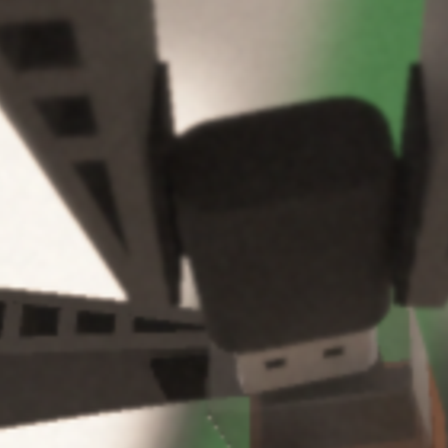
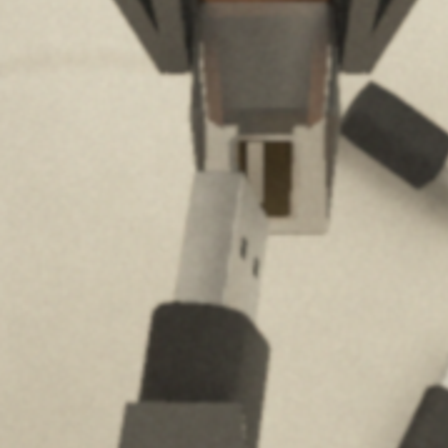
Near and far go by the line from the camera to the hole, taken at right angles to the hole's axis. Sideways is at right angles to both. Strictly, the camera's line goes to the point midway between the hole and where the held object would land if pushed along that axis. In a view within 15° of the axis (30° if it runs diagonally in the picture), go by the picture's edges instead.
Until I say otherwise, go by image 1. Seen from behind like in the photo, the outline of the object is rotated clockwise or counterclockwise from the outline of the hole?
counterclockwise
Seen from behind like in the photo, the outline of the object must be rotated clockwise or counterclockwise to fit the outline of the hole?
clockwise
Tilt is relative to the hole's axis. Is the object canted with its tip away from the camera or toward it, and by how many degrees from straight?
Tip away from the camera, 11.0°
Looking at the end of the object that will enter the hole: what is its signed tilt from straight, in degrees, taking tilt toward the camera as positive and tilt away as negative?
-11.0°
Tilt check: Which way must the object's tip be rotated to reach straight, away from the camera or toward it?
The tip must be rotated 11.0° toward the camera.
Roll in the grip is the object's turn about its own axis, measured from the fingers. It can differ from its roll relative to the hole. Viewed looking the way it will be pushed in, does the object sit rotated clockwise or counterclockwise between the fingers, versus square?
counterclockwise
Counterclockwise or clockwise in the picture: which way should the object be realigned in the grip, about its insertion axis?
clockwise
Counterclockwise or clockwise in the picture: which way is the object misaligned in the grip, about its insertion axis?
counterclockwise
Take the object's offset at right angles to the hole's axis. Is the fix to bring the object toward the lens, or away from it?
Away from the lens, 2.7 mm.
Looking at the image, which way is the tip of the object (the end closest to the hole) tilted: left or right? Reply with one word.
left
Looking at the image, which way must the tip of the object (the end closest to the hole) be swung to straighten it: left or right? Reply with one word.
right
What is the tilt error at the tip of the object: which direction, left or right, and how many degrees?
Left, 8.4°
